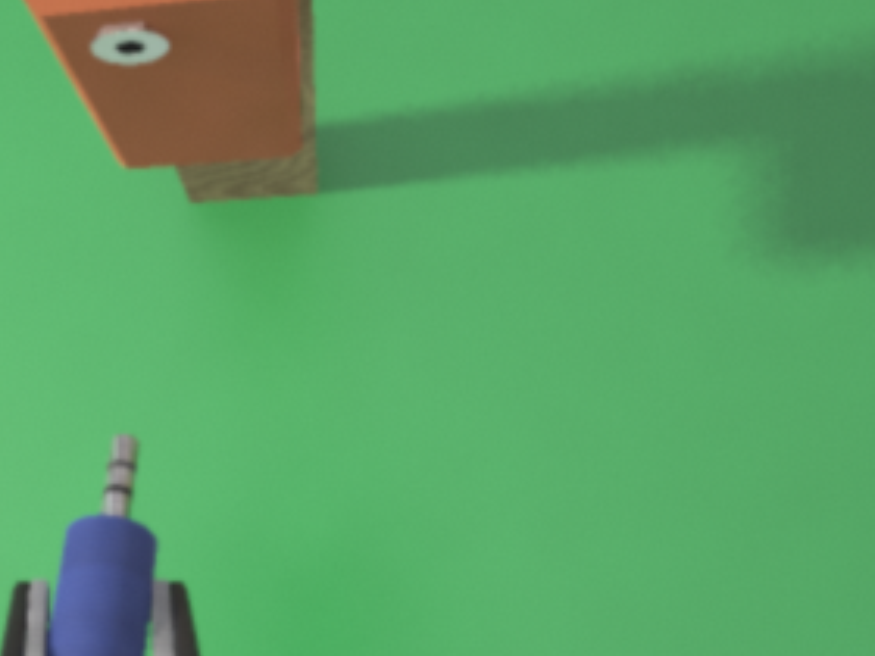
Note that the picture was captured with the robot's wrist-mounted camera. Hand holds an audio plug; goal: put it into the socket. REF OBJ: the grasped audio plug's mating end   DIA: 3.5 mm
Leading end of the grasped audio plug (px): (125, 439)
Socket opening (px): (130, 47)
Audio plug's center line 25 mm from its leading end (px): (99, 628)
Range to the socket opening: 14.0 cm
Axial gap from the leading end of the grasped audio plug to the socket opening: 48 mm
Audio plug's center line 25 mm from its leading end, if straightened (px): (129, 650)
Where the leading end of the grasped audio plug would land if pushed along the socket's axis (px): (120, 57)
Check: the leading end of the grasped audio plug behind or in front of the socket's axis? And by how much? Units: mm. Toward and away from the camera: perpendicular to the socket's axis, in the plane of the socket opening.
Behind, 3 mm
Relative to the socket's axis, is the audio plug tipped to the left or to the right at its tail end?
Left
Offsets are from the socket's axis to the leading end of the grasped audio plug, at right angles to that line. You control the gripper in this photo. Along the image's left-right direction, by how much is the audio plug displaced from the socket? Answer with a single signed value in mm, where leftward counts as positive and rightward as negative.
+1 mm
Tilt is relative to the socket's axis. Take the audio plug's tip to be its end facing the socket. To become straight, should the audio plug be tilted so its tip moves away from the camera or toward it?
It should be tilted so its tip moves toward the camera.
